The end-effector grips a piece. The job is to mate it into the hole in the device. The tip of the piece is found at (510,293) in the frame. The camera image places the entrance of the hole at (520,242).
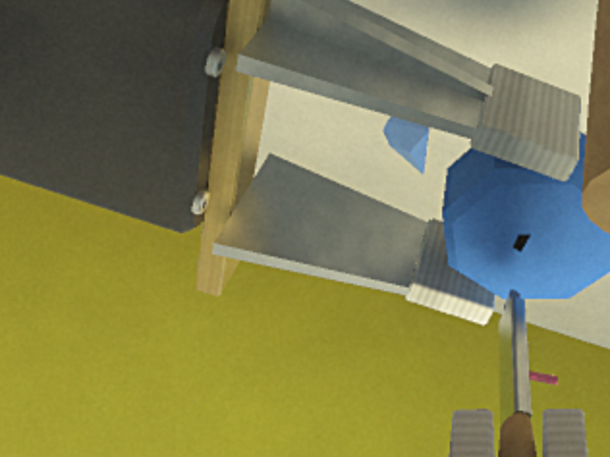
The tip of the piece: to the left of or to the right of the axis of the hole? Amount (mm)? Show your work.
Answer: Leading end at (510,293), hole at (520,242)
Gap along the axis ≈ 8.1 mm
Pushed straight in, it lands at (511,263)
Its miss has a component of 9.3 px to the left
Scale that way ≈ 4.94 px/mm
Offset = 9.3 / 4.94 = 1.9 mm
Answer: 1.9 mm left
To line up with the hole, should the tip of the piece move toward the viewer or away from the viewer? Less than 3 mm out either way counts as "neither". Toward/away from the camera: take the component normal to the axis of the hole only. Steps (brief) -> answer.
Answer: Leading end at (510,293), hole at (520,242)
Gap along the axis ≈ 8.1 mm
Pushed straight in, it lands at (511,263)
Its miss has a component of 20.8 px away from the viewer
Scale that way ≈ 3.45 px/mm
Offset = 20.8 / 3.45 = 6.0 mm
Answer: toward
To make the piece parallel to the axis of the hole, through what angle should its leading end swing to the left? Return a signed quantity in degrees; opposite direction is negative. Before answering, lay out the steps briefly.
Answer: Leading end at (510,293)
30 mm back along its center line: (515,420)
If it were straight, that would be at (508,431)
The difference has a component of 6.4 px to the right
At about 6.12 px/mm, that's 6.4 / 6.12 = 1.0 mm
Its back end leans asin(1.0 / 30) = 2° that way, so its leading end points to the left
Answer: -2
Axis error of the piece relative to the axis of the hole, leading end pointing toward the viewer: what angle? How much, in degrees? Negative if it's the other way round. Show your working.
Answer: If it were straight, the piece would be seen about 49° from end-on
It's seen about 43° from end-on
Its back end leans 49 - 43 = 6° toward the viewer, so its leading end points away from the viewer
Answer: -6
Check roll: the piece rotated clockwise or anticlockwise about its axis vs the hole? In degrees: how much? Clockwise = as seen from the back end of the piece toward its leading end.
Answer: 2° anticlockwise
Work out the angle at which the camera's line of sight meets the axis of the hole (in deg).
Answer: 45
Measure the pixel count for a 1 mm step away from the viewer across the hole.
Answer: 3.6
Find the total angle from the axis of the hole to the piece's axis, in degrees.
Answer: 6
